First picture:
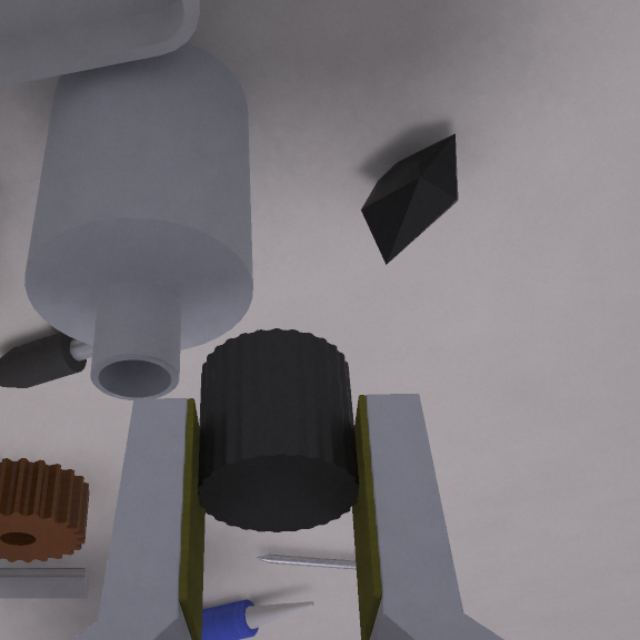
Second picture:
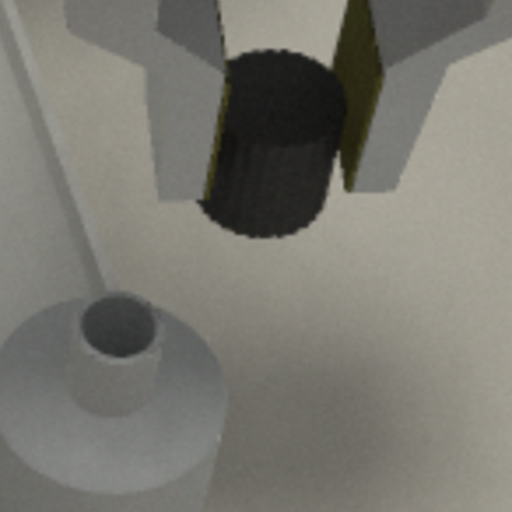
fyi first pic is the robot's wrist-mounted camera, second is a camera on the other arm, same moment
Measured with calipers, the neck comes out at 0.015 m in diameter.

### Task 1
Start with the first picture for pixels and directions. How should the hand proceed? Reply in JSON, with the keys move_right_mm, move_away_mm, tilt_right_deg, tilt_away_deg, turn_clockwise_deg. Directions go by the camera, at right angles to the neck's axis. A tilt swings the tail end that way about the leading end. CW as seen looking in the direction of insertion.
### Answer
{"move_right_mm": -21.9, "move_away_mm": 20.0, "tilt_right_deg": 1, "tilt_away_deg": 4, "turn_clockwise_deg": 0}
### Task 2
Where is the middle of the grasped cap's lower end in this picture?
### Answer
(275, 374)
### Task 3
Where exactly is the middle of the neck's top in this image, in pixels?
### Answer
(135, 379)
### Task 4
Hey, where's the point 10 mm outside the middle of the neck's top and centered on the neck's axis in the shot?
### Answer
(131, 432)
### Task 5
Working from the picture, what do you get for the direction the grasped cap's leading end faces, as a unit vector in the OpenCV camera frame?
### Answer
[-0.02, -0.76, 0.65]
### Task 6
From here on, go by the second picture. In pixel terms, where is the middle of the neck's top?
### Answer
(118, 326)
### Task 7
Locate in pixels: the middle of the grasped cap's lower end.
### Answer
(259, 189)
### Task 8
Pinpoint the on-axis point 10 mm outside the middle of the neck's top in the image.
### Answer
(124, 287)
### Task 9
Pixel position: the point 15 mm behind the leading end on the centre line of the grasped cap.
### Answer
(272, 120)
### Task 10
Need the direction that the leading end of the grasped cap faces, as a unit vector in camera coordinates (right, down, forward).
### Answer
[0.00, 0.52, 0.85]
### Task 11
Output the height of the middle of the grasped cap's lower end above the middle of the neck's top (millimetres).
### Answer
11.1 mm
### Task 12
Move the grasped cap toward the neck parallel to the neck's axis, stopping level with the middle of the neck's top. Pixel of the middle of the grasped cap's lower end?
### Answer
(248, 234)
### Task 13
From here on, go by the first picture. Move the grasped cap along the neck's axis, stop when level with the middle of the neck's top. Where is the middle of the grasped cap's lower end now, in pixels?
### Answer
(272, 312)
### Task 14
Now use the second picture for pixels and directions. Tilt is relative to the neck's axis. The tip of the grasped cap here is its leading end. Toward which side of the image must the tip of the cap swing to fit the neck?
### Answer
Left
